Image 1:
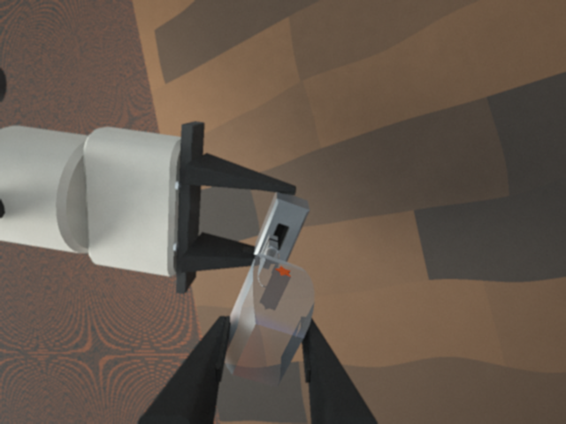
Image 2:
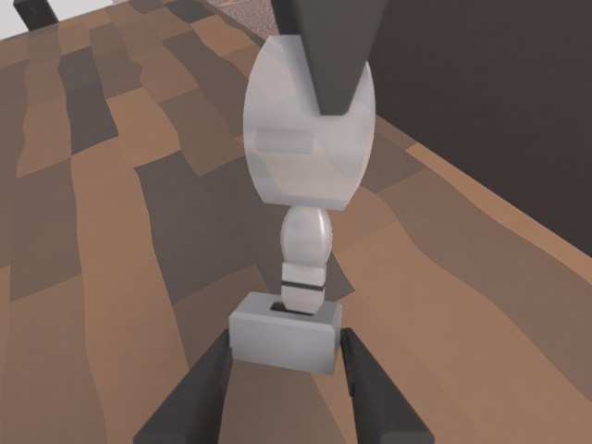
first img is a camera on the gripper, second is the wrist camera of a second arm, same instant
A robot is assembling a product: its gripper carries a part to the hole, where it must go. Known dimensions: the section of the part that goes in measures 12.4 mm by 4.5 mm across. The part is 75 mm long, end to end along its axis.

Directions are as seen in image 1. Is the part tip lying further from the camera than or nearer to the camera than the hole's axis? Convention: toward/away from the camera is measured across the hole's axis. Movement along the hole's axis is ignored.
further
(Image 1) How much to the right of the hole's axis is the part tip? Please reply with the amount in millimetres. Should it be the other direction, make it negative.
-5.0
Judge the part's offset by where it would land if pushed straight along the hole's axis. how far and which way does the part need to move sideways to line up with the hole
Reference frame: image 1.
5.0 mm right
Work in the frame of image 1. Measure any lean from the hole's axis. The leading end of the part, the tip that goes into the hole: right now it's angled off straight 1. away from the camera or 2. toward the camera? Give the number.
2
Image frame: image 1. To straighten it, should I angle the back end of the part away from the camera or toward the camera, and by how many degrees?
Toward the camera, 2 degrees
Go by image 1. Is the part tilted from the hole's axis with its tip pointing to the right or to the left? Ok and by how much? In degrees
1° left
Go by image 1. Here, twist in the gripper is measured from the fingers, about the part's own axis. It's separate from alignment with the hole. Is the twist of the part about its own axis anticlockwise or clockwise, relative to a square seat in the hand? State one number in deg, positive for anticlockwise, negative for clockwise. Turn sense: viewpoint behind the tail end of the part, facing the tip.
-21
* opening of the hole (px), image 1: (279, 236)
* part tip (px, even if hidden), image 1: (268, 242)
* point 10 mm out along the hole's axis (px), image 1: (279, 245)
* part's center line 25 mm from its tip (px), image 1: (268, 269)
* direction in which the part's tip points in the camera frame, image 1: [-0.01, -0.38, 0.92]
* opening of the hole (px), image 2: (293, 308)
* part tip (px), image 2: (301, 309)
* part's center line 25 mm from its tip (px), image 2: (306, 229)
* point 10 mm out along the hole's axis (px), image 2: (293, 279)
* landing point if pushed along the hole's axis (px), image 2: (301, 316)
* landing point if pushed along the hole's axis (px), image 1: (269, 240)
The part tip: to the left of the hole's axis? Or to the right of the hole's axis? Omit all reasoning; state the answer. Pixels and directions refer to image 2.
right
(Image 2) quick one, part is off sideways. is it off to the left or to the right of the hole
to the right
